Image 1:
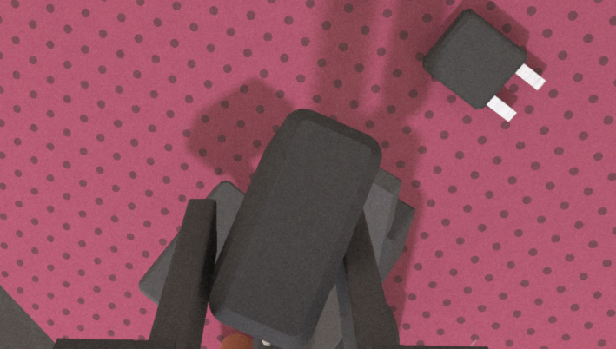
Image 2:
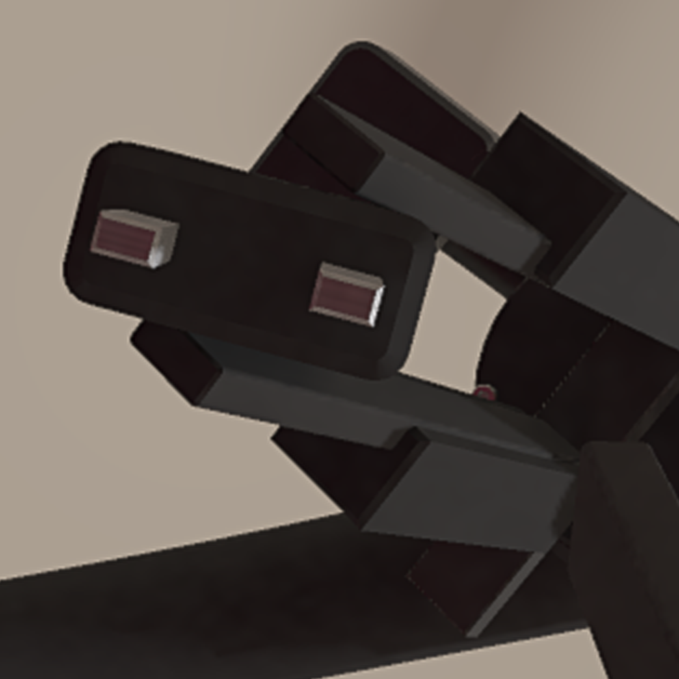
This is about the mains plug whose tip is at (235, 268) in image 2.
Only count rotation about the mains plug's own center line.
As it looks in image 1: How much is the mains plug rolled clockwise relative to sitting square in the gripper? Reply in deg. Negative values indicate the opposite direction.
21.8
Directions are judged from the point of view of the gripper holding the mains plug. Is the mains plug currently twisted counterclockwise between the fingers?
no
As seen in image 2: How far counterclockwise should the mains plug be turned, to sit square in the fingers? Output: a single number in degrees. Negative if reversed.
-21.8
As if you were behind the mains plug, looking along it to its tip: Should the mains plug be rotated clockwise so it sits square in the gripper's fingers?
no
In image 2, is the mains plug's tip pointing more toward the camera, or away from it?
toward
